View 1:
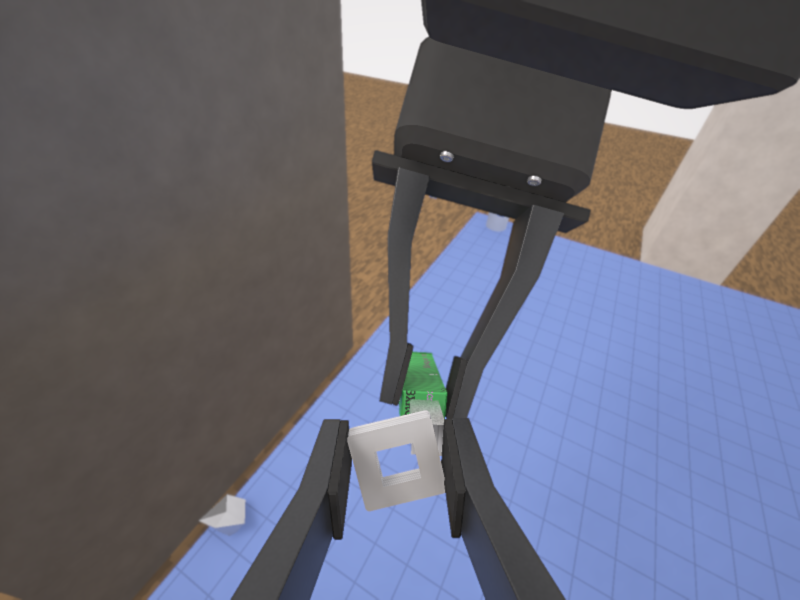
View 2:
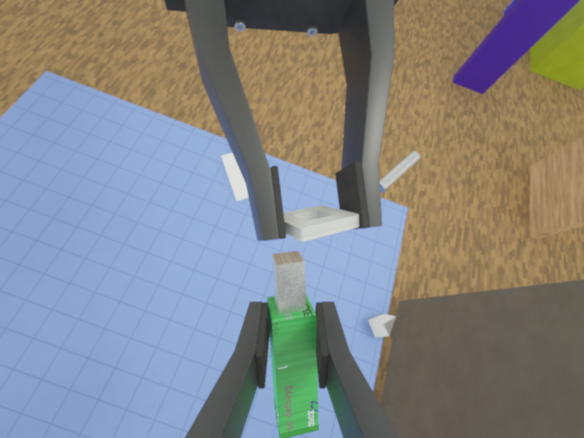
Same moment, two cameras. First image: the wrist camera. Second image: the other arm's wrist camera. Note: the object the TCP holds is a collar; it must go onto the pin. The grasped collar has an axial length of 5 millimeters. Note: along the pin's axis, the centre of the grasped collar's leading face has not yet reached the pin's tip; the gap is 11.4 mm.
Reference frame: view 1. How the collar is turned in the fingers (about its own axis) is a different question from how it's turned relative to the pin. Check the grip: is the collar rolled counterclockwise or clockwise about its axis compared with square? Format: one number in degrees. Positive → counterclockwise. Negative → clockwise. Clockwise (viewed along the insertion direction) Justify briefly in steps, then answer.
Across its leading end, its midline runs from (357, 465) to (436, 446)
Square in the fingers, that would run from (356, 457) to (437, 454)
So it's rolled about 12° counterclockwise
Answer: 12

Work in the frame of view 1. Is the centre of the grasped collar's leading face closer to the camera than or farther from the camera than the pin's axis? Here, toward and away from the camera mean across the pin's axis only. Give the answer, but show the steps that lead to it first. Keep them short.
View 1: leading end at (397, 455), pin at (428, 439)
View 2: leading end at (313, 227), pin at (287, 257)
Let g be the gap along the axis, d the offset away from view 1's camera, and s the offset to the right in view 1
s ≈ -10.3 mm
In view 1 it looks 2.8 mm out along the axis: 0.47 g + 0.88 d + 0.07 s = 2.8
In view 2 it looks 11.0 mm out along the axis: 0.92 g + 0.38 d - 0.13 s = 11.0
Solving: g = 11.4 mm, d = -2.1 mm
Answer: Closer

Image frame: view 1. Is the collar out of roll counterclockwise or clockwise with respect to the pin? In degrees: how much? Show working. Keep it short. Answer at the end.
Across its leading end, its midline runs from (357, 465) to (436, 446)
Matched to the pin, that would run from (356, 454) to (437, 456)
So it's rolled about 16° counterclockwise
Answer: Counterclockwise, 16 deg

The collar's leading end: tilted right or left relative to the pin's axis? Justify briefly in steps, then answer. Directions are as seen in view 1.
Leading end at (397, 455)
10 mm back along its center line: (399, 476)
If it were straight, that would be at (397, 475)
The difference has a component of 1.4 px right
At about 3.63 px/mm, that's 1.4 / 3.63 = 0.4 mm
Its rear end leans asin(0.4 / 10) = 2° that way, so its leading end points left
Answer: Left
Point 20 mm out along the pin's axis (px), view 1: (434, 475)
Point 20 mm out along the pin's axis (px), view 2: (285, 207)
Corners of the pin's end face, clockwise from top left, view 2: (271, 253), (298, 250), (304, 261), (275, 265)
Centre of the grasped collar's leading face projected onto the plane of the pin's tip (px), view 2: (314, 254)
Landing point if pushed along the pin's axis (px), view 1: (396, 437)
